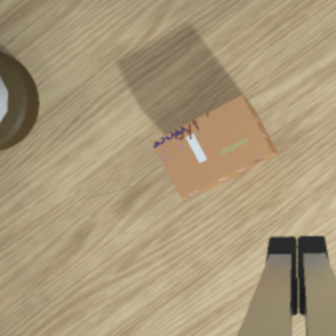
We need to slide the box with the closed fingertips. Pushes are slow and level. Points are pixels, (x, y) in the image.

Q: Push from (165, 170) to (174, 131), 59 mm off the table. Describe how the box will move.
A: It slides, and turns clockwise by about 25° (seen from above).
